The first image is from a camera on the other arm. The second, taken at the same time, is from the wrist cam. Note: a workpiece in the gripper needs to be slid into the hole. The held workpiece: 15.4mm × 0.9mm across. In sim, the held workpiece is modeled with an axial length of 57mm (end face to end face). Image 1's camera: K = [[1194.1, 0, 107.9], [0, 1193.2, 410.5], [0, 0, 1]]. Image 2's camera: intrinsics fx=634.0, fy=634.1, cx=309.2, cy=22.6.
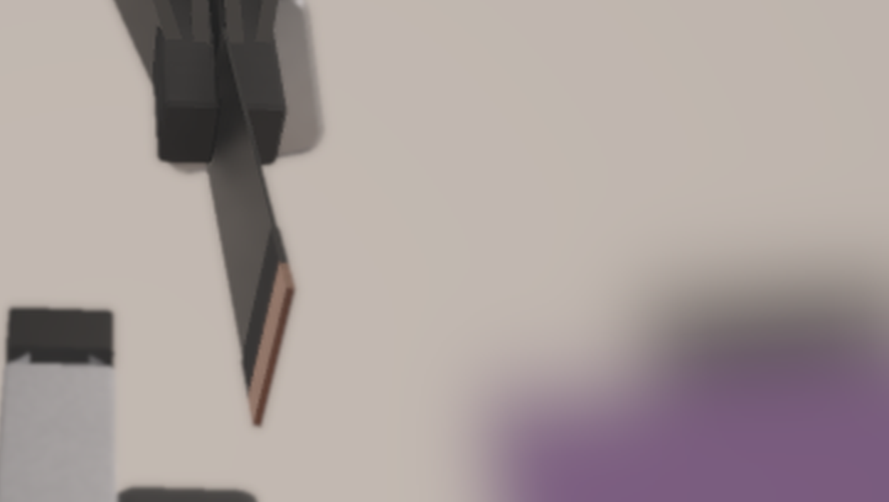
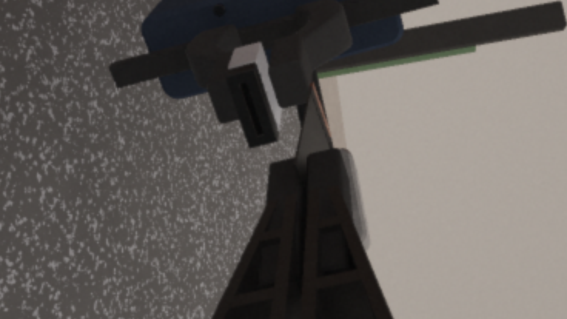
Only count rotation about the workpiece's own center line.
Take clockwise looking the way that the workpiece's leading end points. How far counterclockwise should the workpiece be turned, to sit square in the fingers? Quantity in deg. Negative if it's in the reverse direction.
-4
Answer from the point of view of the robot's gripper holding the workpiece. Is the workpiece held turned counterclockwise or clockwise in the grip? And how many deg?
counterclockwise, 4 degrees
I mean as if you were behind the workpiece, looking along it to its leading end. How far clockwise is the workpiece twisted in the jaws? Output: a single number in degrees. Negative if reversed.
-4
